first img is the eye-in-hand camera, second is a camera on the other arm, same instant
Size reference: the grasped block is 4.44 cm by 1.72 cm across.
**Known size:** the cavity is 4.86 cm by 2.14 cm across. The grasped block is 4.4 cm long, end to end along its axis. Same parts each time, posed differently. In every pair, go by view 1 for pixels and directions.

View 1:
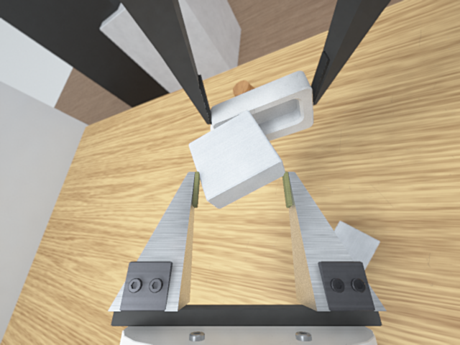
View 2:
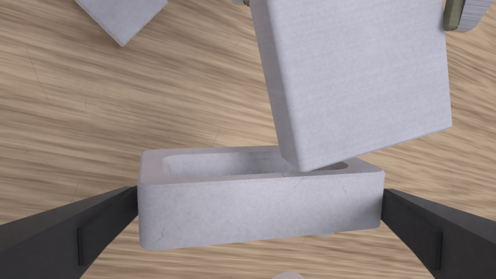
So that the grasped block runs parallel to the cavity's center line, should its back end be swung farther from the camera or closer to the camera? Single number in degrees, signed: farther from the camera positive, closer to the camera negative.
4
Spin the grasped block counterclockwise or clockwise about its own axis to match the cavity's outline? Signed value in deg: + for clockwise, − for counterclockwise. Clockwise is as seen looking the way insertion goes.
-1
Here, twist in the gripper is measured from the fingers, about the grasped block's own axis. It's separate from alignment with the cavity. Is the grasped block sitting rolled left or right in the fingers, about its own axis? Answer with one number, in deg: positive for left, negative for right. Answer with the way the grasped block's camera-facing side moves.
22
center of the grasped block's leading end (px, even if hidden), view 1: x=222, y=134
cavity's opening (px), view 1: x=265, y=123
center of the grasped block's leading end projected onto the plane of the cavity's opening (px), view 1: x=221, y=126

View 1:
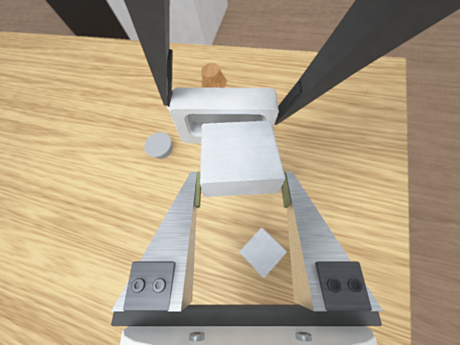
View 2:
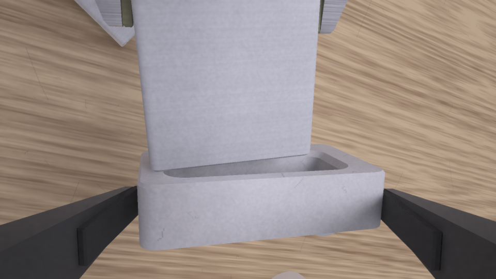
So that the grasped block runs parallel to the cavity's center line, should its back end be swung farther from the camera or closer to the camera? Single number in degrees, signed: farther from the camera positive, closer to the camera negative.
11
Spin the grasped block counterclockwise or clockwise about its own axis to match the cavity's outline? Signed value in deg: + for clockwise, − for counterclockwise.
0
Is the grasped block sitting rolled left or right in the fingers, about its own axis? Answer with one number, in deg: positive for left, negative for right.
0
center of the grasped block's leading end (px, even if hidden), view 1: x=236, y=131
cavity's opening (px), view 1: x=225, y=126
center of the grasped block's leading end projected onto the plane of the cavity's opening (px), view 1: x=236, y=127

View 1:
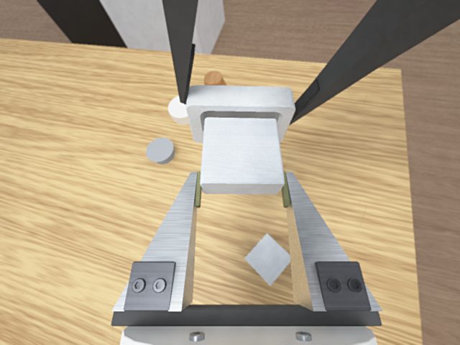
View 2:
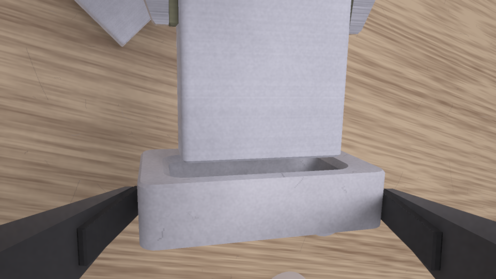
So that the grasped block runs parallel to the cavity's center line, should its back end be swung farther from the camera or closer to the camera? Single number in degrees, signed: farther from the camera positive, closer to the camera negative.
0
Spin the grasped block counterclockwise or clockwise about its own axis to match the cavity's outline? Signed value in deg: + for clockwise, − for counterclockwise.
0
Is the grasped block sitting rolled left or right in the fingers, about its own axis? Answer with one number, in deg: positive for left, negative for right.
-1
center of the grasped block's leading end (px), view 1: x=240, y=126
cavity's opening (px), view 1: x=240, y=124
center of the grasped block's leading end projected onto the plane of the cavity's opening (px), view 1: x=239, y=122
